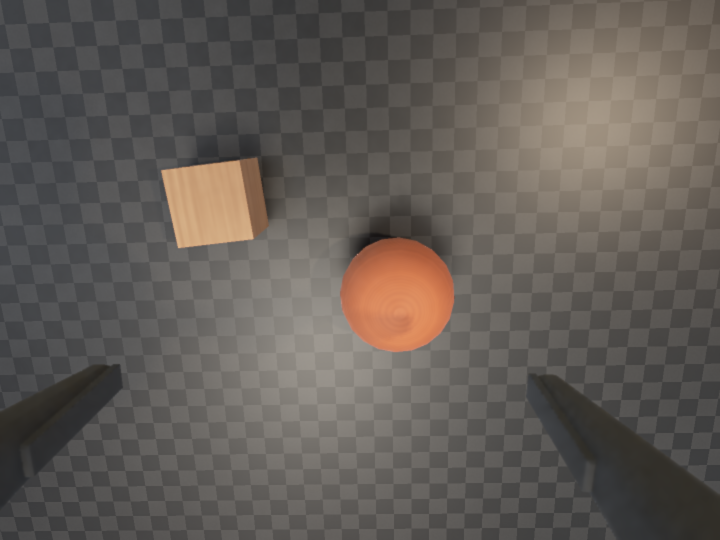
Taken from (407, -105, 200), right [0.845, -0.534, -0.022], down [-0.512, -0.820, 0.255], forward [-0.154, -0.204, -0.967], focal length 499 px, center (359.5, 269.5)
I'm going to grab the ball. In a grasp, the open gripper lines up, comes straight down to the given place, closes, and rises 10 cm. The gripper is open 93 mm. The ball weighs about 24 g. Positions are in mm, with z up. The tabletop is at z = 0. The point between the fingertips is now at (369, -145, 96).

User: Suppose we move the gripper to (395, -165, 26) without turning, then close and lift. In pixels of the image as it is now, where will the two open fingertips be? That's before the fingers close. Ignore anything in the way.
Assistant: (301, 297) and (555, 302)

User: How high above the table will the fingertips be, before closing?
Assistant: 26 mm

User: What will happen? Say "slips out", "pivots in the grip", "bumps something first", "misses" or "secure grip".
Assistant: secure grip
